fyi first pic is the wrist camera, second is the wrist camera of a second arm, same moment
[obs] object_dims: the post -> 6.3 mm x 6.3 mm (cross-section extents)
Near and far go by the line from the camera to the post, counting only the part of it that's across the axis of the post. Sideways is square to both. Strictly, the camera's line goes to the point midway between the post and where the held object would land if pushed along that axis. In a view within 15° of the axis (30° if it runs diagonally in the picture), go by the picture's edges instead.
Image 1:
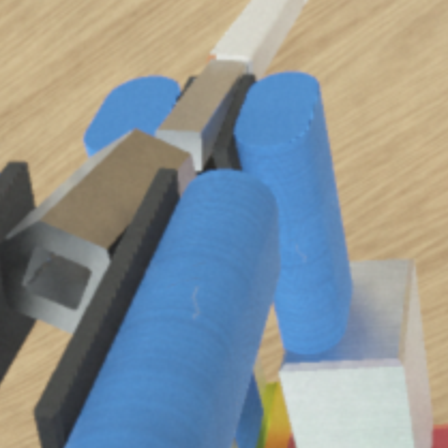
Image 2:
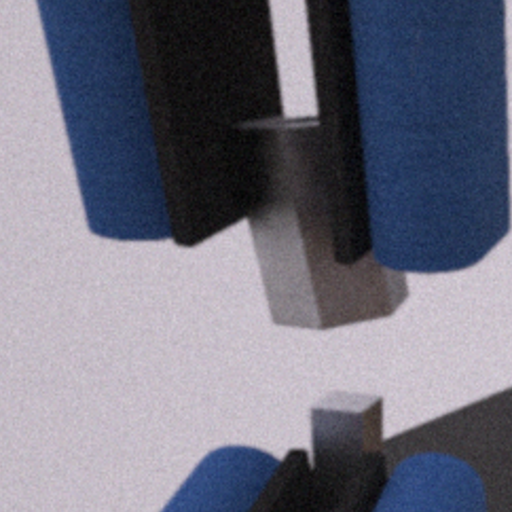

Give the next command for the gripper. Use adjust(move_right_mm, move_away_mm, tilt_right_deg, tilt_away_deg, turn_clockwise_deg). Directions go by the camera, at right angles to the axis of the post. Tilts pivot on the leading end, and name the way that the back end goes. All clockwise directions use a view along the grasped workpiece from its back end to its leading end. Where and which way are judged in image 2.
adjust(0.0, -1.3, 9, 0, -21)
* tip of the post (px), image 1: (178, 150)
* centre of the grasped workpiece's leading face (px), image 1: (149, 178)
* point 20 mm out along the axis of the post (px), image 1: (132, 218)
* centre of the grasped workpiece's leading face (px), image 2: (344, 310)
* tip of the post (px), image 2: (347, 401)
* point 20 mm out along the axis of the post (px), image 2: (342, 241)
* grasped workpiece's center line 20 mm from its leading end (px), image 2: (308, 143)
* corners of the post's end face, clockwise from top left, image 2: (308, 407), (333, 390), (383, 395), (360, 412)
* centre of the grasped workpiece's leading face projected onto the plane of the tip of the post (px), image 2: (346, 397)
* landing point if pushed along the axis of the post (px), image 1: (174, 143)
